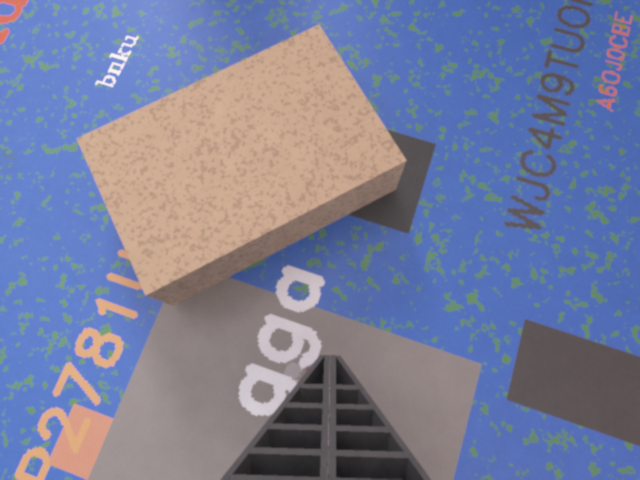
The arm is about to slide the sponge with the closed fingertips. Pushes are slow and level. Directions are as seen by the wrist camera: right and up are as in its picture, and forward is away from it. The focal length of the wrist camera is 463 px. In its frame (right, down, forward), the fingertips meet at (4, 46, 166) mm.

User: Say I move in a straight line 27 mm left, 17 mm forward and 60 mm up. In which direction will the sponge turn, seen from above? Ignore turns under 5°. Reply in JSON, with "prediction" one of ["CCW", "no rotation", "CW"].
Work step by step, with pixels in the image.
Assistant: The push goes from (329, 368) to (259, 204).
In the image, it goes mostly up.
The center of mass is at (245, 165).
The push's line passes through the center of mass.
Pushing up, through the center of mass, slides it with almost no turn.
Answer: {"prediction": "no rotation"}

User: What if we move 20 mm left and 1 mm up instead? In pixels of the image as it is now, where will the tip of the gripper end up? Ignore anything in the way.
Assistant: (274, 365)
